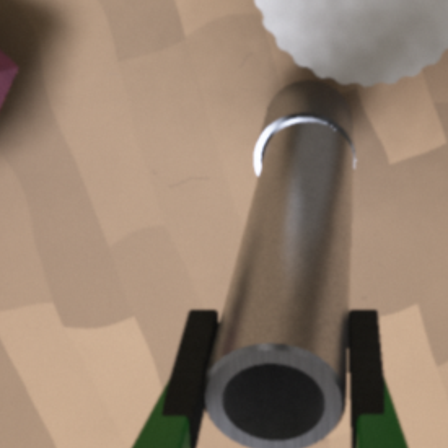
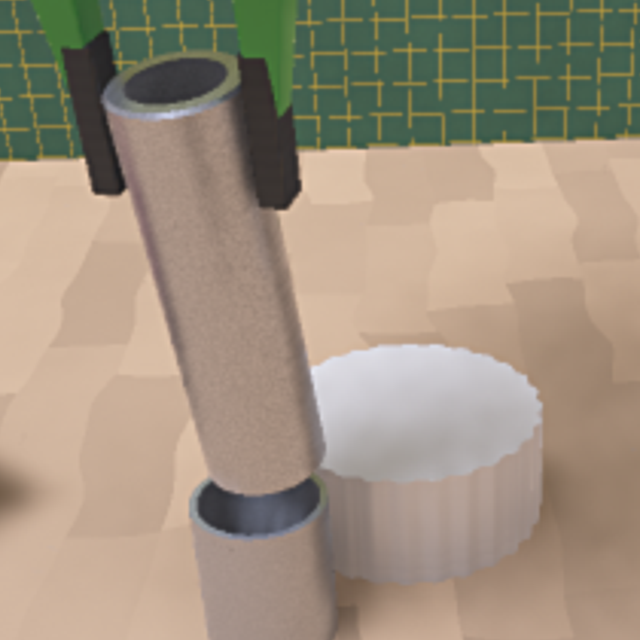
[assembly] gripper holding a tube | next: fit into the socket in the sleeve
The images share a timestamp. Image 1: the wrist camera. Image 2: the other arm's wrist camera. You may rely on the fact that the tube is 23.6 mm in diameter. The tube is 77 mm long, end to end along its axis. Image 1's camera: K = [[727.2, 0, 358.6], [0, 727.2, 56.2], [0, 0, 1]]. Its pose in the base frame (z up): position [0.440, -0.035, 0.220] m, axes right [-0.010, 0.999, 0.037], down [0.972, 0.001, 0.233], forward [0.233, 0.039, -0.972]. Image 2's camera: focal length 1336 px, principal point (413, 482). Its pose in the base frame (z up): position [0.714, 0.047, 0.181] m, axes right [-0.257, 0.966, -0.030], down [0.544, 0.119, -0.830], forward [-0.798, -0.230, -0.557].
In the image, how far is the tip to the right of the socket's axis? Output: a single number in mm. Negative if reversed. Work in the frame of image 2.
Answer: 2

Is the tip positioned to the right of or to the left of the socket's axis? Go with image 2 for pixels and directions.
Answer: right

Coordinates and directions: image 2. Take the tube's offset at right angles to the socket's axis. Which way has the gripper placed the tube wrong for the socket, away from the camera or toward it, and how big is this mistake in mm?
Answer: Away from the camera, 2 mm.

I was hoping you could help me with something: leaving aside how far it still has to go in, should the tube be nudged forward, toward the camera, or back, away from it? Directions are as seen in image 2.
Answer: forward

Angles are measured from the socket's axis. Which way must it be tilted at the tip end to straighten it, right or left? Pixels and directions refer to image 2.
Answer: left

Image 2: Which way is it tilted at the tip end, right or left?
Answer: right

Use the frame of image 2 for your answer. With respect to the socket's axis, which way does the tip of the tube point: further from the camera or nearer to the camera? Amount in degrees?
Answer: further, 7°

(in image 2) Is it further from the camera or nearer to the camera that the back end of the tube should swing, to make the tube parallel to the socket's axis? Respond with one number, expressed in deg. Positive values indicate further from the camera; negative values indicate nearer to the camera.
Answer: 7

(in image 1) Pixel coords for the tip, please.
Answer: (309, 161)

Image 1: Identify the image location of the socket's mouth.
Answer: (305, 160)

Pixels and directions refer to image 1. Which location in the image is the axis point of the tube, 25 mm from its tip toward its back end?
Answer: (300, 216)

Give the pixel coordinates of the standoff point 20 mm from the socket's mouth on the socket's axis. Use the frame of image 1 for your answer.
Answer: (302, 190)

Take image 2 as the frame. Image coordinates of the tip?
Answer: (266, 454)

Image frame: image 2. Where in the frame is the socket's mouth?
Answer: (258, 498)

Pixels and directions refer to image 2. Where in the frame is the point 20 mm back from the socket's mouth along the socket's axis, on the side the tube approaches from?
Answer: (248, 411)

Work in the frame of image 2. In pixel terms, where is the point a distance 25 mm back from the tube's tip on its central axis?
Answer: (240, 350)

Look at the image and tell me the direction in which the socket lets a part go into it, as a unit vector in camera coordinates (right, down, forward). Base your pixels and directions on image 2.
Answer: [0.03, 0.83, 0.56]

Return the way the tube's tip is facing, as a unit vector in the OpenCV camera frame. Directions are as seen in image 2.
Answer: [0.11, 0.75, 0.66]

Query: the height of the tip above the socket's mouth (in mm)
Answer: 9 mm

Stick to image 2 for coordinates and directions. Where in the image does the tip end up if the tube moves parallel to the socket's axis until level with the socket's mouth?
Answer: (270, 490)

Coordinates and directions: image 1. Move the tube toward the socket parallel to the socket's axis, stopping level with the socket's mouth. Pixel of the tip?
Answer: (309, 149)
